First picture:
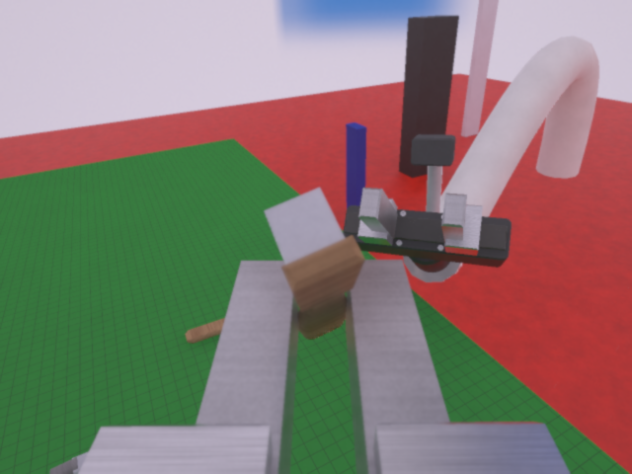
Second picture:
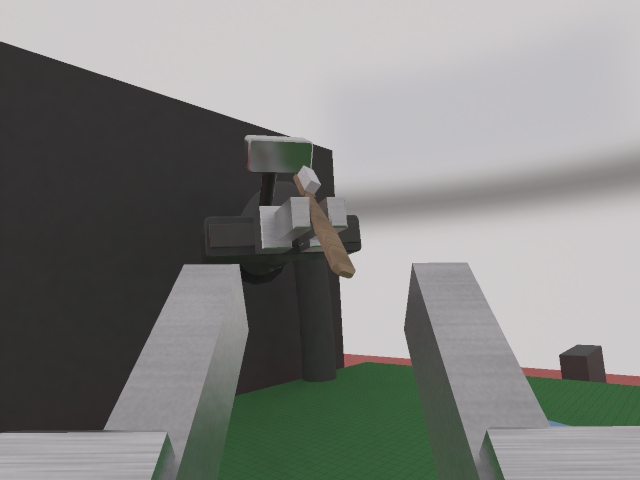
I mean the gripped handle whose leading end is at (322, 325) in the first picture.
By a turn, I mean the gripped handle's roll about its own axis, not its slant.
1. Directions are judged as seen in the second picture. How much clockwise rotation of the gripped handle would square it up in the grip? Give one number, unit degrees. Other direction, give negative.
-24

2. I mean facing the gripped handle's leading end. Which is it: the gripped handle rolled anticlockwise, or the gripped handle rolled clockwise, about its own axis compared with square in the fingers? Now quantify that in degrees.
clockwise, 24°

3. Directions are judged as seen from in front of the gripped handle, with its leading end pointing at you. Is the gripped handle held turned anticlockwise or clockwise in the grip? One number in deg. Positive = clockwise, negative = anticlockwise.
24
